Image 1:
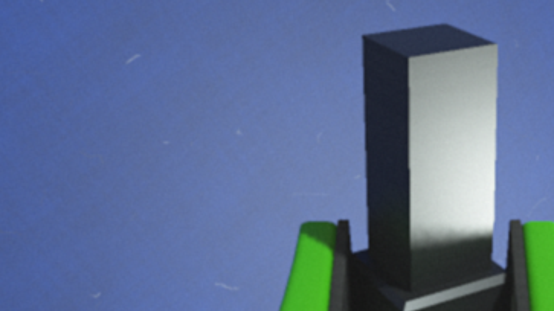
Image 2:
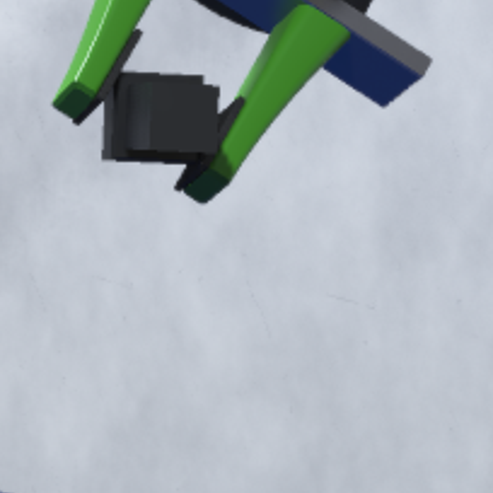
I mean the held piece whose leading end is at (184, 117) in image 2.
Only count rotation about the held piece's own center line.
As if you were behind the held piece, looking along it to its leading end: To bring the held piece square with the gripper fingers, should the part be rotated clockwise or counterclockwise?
counterclockwise

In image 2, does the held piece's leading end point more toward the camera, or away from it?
toward
